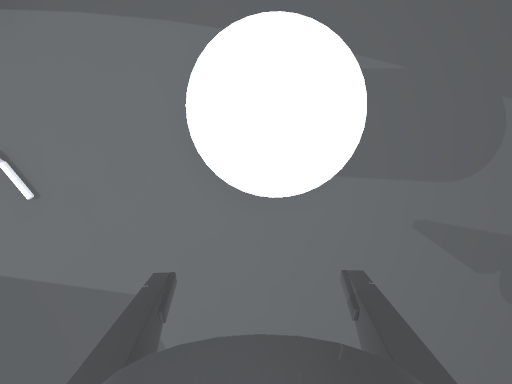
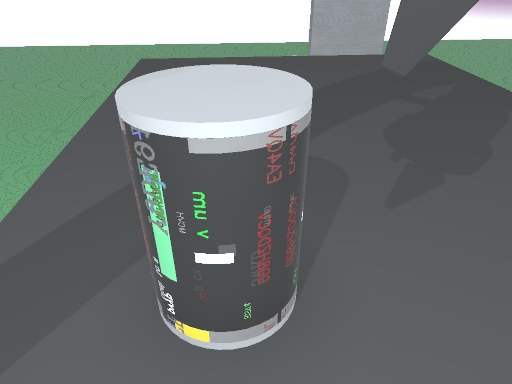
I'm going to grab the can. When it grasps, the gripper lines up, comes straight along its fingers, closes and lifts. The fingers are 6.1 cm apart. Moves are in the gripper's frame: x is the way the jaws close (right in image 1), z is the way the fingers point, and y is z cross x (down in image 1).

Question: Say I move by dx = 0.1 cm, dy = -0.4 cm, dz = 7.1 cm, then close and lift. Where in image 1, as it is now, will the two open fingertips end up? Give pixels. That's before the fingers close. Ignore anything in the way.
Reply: (204, 181) and (314, 180)

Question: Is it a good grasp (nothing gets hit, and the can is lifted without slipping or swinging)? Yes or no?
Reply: No
